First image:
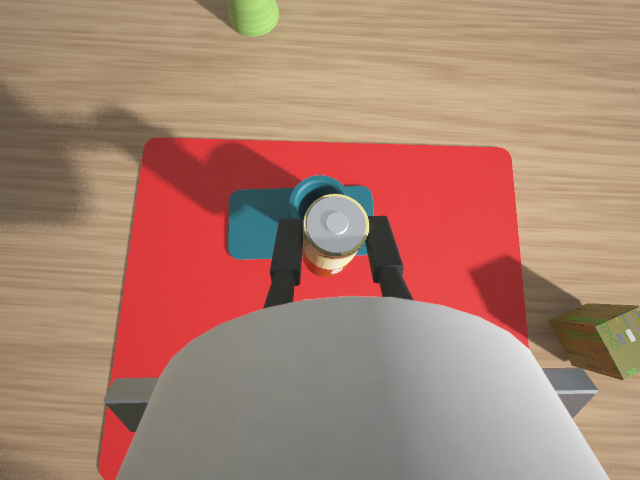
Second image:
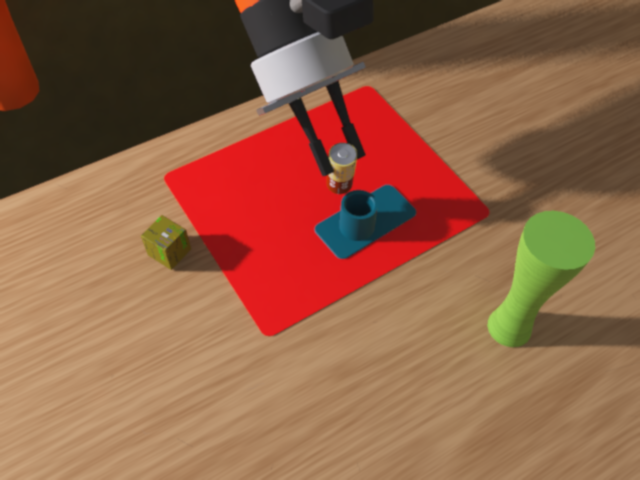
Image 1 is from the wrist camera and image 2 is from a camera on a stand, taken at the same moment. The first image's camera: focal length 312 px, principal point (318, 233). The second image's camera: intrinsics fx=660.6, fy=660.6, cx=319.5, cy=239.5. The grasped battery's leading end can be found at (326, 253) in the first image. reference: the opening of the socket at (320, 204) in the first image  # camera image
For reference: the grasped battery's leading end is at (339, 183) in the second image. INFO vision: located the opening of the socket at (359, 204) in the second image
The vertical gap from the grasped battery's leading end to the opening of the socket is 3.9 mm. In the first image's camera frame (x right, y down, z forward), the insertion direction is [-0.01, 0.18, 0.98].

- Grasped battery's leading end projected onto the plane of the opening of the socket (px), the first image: (325, 254)
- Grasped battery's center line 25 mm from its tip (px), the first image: (330, 241)
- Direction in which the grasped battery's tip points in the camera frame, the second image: [-0.04, 0.45, 0.89]
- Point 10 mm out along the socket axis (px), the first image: (320, 199)
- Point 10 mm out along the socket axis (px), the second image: (360, 197)
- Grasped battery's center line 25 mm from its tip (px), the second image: (341, 169)

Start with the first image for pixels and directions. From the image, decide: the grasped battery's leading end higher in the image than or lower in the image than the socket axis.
Lower

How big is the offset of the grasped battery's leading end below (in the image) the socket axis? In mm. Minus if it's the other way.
29.1

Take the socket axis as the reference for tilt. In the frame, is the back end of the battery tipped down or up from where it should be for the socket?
up

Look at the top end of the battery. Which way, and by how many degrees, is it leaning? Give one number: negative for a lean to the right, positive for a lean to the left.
-3°

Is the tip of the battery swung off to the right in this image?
No.
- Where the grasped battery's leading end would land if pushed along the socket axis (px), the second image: (339, 185)

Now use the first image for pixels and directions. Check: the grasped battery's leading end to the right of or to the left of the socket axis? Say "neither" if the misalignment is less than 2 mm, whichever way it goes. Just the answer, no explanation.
Right

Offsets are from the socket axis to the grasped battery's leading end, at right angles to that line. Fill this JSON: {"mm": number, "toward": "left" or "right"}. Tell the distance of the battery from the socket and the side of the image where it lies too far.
{"mm": 3.1, "toward": "right"}

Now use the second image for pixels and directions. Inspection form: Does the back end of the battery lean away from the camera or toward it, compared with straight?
The back end leans 7° toward the camera.

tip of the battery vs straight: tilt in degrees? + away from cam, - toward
+7°

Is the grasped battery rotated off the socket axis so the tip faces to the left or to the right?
Left
